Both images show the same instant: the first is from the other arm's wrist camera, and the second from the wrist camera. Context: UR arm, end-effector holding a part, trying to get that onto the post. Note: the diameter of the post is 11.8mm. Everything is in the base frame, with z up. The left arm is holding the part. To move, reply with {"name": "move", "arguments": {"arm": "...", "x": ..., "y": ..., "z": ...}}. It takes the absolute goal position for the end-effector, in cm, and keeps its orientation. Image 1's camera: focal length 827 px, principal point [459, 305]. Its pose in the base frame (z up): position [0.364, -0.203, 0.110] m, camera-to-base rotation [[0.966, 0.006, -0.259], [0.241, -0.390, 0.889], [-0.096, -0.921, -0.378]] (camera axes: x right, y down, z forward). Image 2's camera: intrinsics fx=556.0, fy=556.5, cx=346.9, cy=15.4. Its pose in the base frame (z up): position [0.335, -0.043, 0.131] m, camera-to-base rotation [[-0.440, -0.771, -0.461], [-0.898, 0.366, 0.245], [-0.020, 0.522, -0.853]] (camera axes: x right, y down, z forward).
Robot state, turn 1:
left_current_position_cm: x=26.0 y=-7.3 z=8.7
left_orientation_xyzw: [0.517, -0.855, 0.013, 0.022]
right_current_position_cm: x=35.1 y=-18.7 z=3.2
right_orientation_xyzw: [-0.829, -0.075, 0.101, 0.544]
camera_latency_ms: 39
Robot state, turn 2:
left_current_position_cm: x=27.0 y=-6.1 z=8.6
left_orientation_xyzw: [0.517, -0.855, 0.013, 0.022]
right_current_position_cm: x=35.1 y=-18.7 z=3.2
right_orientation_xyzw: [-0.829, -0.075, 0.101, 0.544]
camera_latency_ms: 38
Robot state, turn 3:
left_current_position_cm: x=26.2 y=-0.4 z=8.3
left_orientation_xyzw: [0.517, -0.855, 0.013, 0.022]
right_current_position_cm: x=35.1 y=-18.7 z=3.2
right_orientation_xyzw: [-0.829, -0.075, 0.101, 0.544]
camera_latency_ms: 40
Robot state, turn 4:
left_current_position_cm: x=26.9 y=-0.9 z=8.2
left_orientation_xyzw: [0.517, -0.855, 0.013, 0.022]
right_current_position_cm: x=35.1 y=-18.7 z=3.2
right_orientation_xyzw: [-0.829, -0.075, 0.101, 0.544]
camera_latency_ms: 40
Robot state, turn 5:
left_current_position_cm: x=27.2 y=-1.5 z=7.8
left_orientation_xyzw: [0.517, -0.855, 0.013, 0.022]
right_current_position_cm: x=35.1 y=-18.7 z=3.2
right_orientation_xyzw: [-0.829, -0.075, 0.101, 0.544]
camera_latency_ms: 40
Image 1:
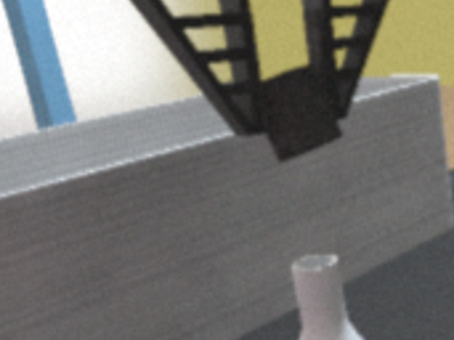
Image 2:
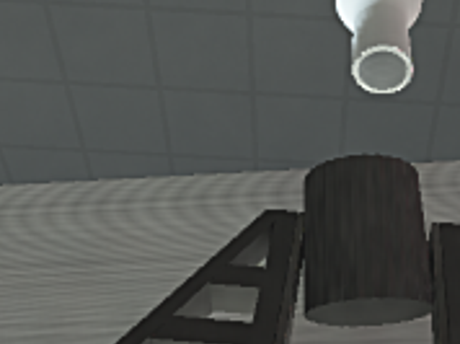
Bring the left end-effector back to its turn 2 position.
{"name": "move", "arguments": {"arm": "left", "x": 27.0, "y": -6.1, "z": 8.6}}
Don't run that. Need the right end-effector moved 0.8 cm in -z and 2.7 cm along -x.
{"name": "move", "arguments": {"arm": "right", "x": 32.4, "y": -18.7, "z": 2.4}}
